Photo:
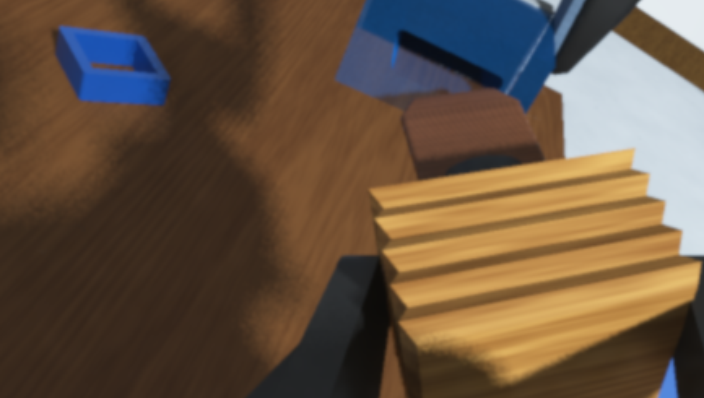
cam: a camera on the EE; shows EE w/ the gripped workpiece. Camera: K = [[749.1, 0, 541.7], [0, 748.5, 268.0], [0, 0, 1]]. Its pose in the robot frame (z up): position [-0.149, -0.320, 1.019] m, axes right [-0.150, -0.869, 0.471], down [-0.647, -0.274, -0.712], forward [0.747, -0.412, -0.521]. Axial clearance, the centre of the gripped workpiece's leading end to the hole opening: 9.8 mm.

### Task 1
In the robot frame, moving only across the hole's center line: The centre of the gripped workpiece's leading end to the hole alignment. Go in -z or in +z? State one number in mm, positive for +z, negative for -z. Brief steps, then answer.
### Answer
Move right ≈ -2.7 mm, along [-0.14, -0.96, 0.25]
Move away from the camera ≈ -0.2 mm, along [0.07, -0.26, -0.96]
z: -2.7 × 0.25 + -0.2 × -0.96 = -0.5 mm
Answer: -0.5
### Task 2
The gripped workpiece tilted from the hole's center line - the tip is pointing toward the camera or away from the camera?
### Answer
Toward
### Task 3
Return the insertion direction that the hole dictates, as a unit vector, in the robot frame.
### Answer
[0.99, -0.11, 0.11]
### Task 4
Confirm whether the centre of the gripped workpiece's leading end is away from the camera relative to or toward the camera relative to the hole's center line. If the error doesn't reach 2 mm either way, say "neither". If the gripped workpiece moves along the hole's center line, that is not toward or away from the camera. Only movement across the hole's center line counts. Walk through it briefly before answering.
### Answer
Tip at [454, 106], hole at [444, 73]
Gap along the axis ≈ 9.8 mm
Pushed straight in, it lands at [459, 77]
Its miss has a component of 0.9 px away from the camera
Scale that way ≈ 5.09 px/mm
Offset = 0.9 / 5.09 = 0.2 mm
Answer: neither
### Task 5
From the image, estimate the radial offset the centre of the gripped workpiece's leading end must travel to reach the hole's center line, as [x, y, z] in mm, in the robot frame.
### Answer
[0.4, 2.6, -0.5]
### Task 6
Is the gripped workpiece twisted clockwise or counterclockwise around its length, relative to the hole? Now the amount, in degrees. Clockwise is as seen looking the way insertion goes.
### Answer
Counterclockwise, 26°
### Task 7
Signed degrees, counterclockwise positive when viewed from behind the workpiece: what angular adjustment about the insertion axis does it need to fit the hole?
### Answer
-26
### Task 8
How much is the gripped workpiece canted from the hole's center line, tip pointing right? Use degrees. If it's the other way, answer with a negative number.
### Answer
-18
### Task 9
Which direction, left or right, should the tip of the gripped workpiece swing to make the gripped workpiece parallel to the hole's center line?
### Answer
Right
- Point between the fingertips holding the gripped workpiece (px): [529, 271]
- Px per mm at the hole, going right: 5.8
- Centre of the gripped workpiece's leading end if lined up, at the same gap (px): [438, 102]
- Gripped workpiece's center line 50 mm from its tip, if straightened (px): [418, 331]
